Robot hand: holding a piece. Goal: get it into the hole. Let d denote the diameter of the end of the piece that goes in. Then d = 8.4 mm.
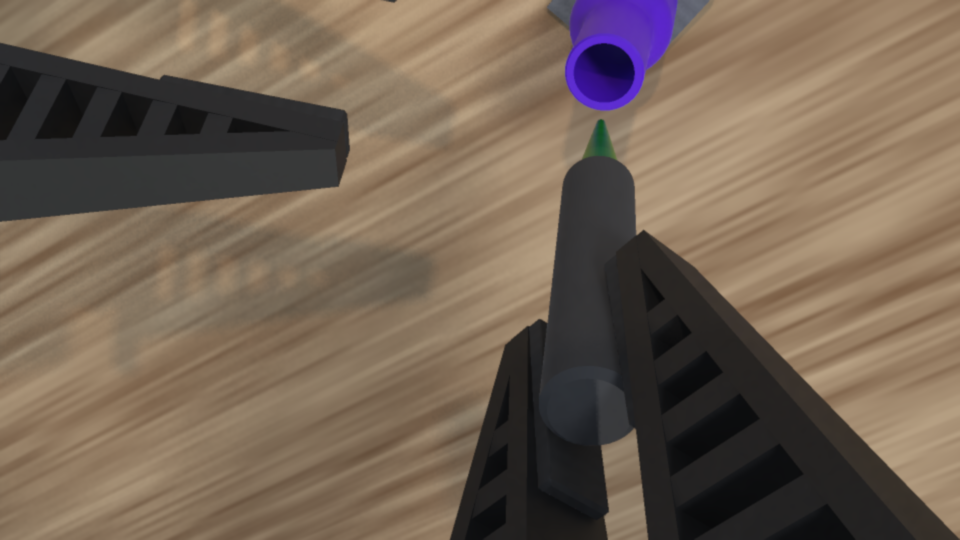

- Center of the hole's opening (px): (604, 73)
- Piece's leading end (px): (600, 123)
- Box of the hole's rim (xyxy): [573, 43, 634, 102]
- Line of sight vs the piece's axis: 23 degrees
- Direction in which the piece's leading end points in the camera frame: [0.12, -0.52, 0.85]
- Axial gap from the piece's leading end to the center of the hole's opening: 13 mm
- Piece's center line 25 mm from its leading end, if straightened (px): (584, 176)
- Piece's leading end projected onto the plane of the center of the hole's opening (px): (608, 100)

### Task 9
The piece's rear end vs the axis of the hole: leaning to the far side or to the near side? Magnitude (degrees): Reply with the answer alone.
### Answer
Far side, 1 degree

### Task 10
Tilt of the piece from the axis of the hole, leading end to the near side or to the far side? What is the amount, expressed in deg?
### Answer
Near side, 1 degree

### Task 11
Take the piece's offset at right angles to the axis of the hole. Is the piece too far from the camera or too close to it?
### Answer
Too far from the camera, by 5 mm.

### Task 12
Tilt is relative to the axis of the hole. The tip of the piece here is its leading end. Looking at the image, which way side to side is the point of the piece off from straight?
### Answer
Left

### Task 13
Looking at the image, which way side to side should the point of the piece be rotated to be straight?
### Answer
Right
